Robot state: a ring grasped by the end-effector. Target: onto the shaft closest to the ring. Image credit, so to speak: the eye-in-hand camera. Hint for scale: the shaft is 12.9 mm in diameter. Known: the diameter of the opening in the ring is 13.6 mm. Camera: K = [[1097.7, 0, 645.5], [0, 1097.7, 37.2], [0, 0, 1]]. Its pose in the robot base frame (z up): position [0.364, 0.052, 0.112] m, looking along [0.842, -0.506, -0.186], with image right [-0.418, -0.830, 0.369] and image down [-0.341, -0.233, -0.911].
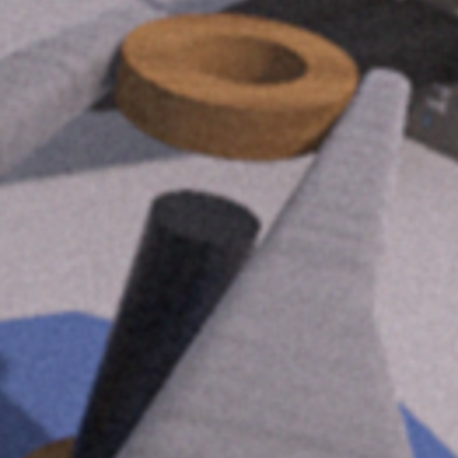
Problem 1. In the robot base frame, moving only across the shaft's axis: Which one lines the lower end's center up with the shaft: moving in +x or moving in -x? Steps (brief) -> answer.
Move right ≈ 0.7 mm, along [-0.21, -0.98, 0.00]
Move away from the camera ≈ 5.2 mm, along [0.98, -0.21, 0.00]
x: 0.7 × -0.21 + 5.2 × 0.98 = 4.9 mm
Final answer: +x
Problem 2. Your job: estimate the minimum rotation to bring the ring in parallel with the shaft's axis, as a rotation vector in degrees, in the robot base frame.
[8, 4, 0]
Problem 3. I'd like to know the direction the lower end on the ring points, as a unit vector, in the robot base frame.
[0.07, -0.14, -0.99]
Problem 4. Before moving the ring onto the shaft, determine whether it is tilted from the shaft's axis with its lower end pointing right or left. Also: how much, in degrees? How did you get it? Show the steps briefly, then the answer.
Lower end at [236, 108]
10 mm back along its center line: [250, 27]
If it were straight, that would be at [263, 27]
The difference has a component of 11.7 px left
At about 9.64 px/mm, that's 11.7 / 9.64 = 1.2 mm
Its top leans asin(1.2 / 10) = 7° that way, so its lower end points right
Final answer: Right, 7°
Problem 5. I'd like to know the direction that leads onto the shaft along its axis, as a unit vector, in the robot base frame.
[0.00, 0.00, -1.00]
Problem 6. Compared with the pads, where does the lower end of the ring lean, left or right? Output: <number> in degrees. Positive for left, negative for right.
0
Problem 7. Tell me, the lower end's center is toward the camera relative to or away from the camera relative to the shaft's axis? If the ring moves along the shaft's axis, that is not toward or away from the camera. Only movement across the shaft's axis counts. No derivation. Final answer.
Toward
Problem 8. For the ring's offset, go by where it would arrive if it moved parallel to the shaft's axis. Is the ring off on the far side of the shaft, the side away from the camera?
No
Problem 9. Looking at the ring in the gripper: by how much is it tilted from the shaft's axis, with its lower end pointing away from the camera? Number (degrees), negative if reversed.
6
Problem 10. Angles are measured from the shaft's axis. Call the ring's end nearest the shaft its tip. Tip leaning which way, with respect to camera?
Away from the camera.
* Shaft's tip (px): [207, 215]
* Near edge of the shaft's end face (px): [199, 240]
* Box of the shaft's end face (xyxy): [150, 189, 261, 243]
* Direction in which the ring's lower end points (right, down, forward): [-0.28, 0.91, 0.31]
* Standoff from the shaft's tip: 15.9 mm
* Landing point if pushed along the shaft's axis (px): [194, 233]
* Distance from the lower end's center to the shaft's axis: 5.2 mm
